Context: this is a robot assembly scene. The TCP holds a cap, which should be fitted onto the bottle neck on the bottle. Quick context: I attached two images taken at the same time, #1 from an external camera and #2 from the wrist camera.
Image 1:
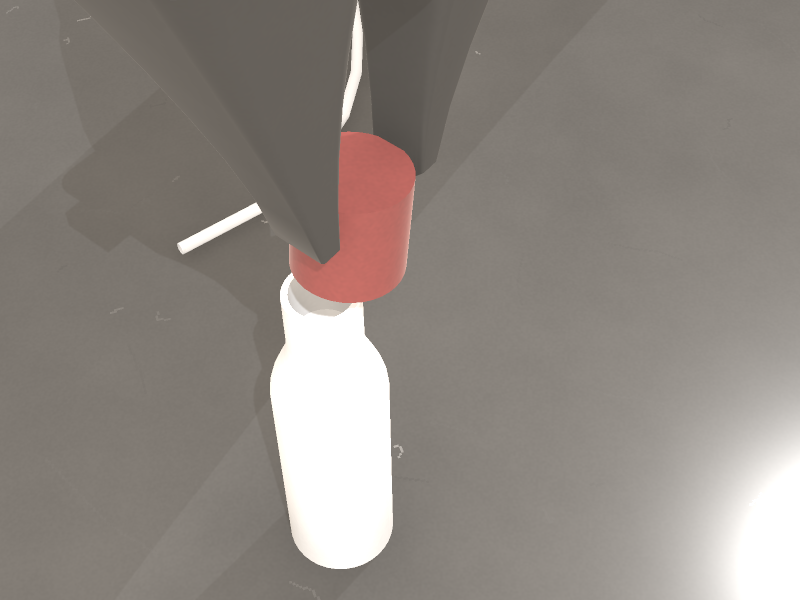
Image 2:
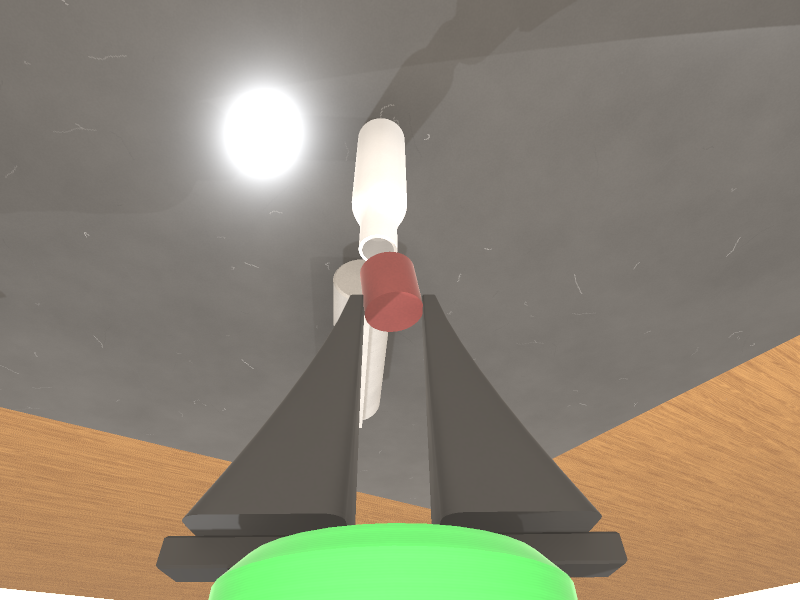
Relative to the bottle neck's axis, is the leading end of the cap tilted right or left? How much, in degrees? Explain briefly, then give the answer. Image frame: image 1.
Leading end at (347, 261)
10 mm back along its center line: (350, 214)
If it were straight, that would be at (345, 219)
The difference has a component of 5.8 px right
At about 6.64 px/mm, that's 5.8 / 6.64 = 0.9 mm
Its rear end leans asin(0.9 / 10) = 5° that way, so its leading end points left
Answer: left, 5°

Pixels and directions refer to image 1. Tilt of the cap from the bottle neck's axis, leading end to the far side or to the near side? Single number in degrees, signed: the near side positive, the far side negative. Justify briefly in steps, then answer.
If it were straight, the cap would be seen about 40° from end-on
It's seen about 46° from end-on
Its rear end leans 46 - 40 = 6° to the far side, so its leading end points to the near side
Answer: 6

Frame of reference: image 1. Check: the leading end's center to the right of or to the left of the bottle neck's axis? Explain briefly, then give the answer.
Leading end at (347, 261), bottle neck at (321, 292)
Gap along the axis ≈ 7.3 mm
Pushed straight on, it lands at (349, 290)
Its miss has a component of 28.5 px right
Scale that way ≈ 6.22 px/mm
Offset = 28.5 / 6.22 = 4.6 mm
Answer: right
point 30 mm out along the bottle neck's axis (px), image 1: (309, 161)
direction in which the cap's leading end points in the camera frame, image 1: [-0.07, 0.69, 0.72]
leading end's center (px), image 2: (387, 272)
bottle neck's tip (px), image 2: (378, 250)
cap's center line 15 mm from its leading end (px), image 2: (392, 304)
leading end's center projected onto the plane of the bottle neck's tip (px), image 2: (387, 257)

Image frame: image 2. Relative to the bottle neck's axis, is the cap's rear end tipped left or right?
right
